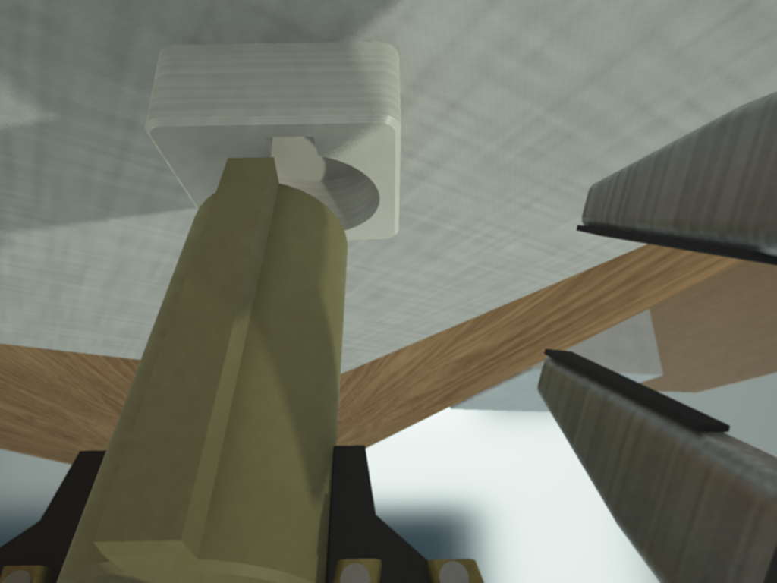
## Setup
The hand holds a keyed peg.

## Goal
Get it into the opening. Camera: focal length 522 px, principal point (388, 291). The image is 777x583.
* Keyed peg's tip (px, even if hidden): (272, 242)
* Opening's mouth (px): (306, 199)
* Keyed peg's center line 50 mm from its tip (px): (239, 400)
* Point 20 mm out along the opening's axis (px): (303, 261)
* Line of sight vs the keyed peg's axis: 43°
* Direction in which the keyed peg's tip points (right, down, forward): [-0.02, -0.73, 0.68]
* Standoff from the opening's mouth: 15.6 mm
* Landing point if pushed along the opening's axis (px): (275, 193)
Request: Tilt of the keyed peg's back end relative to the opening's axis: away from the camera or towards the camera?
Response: Towards
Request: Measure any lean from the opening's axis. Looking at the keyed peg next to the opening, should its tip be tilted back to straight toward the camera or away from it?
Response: Its tip should be tilted back toward the camera.
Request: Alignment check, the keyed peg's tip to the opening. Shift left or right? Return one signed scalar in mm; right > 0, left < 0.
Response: +8.8
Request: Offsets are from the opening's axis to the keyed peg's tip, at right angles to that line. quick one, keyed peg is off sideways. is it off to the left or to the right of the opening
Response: to the left
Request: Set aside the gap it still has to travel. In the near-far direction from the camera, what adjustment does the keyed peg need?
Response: Move it farther from the camera.
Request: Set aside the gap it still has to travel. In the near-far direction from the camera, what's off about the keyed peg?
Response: It's too near the camera.
